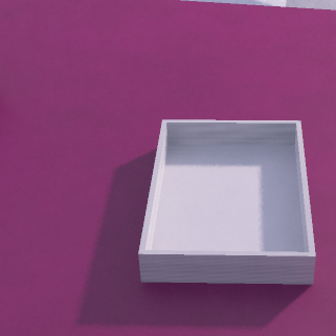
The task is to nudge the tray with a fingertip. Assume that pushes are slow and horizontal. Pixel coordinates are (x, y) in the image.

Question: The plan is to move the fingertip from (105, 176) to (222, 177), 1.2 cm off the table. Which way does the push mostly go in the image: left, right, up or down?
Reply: right

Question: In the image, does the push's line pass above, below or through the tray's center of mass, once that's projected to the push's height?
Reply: Above it

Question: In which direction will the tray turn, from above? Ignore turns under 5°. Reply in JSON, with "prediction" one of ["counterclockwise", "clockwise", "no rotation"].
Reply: {"prediction": "clockwise"}
